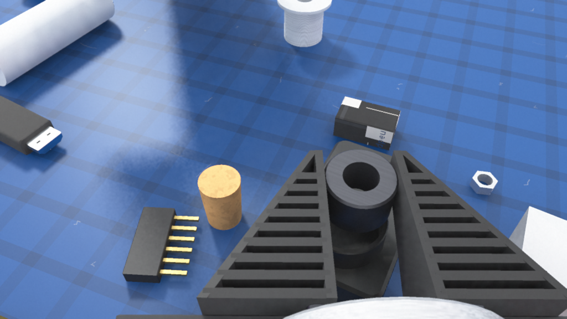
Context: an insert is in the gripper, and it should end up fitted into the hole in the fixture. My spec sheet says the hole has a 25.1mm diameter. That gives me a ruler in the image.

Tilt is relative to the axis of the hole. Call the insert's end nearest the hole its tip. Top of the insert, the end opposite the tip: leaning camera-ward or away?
Camera-ward
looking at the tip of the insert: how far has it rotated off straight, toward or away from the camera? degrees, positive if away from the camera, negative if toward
+3°
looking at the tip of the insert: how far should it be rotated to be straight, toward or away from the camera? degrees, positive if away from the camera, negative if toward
-3°
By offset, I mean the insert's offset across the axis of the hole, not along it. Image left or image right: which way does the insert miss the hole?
Image right
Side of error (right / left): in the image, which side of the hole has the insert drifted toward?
Right
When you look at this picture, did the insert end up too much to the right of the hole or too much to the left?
right
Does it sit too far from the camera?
Yes.
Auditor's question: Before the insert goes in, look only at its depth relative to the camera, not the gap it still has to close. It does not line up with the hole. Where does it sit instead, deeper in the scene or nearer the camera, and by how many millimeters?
Deeper in the scene, 4 mm
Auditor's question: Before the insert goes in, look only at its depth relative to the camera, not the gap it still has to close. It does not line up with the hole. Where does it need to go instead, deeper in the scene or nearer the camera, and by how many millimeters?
Nearer the camera, 4 mm
